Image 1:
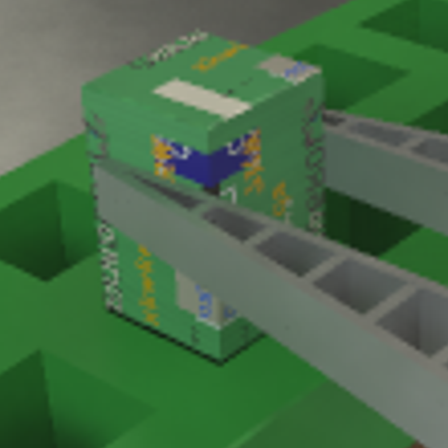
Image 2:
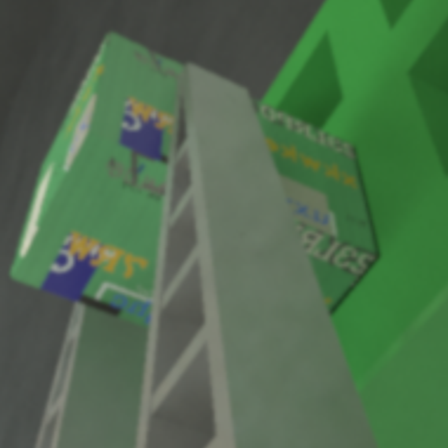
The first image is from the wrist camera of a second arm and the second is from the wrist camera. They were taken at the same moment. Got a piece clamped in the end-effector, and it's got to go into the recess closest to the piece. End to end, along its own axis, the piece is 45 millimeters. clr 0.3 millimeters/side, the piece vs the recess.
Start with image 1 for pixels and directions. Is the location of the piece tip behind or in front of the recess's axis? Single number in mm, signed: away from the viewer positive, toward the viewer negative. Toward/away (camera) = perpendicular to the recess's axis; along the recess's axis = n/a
0.1
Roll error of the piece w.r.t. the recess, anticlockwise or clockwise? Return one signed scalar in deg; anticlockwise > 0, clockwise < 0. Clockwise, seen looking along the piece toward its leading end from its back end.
0
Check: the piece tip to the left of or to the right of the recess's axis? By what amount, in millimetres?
0.2 mm right
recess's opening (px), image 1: (214, 300)
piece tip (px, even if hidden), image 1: (215, 299)
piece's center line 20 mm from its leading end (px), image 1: (209, 203)
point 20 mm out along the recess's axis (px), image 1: (208, 204)
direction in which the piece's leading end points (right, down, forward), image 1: [0.05, 0.74, 0.67]
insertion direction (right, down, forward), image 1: [0.06, 0.74, 0.67]
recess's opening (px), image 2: (317, 258)
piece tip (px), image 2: (316, 256)
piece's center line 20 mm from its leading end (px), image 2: (207, 211)
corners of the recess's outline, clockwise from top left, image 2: (354, 144), (380, 256), (277, 379), (269, 259)
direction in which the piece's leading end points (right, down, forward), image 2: [0.88, 0.38, 0.28]
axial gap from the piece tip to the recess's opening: 0.2 mm
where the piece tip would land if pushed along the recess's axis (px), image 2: (318, 257)
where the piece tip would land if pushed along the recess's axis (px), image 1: (215, 300)
